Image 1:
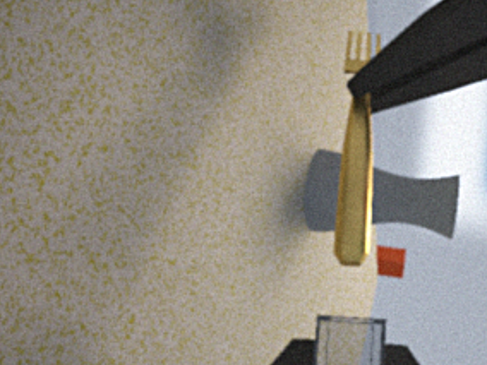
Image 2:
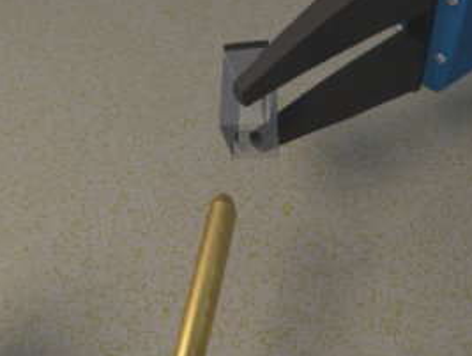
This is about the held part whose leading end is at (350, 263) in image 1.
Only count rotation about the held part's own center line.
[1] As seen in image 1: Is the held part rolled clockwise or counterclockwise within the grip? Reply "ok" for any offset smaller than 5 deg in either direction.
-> clockwise
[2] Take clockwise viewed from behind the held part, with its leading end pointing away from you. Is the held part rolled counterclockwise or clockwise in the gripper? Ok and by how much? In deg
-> counterclockwise, 24.2 deg
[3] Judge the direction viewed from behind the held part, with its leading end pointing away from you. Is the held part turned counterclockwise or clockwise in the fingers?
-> counterclockwise
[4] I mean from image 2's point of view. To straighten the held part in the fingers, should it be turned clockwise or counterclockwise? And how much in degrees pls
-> clockwise, 24.2 deg
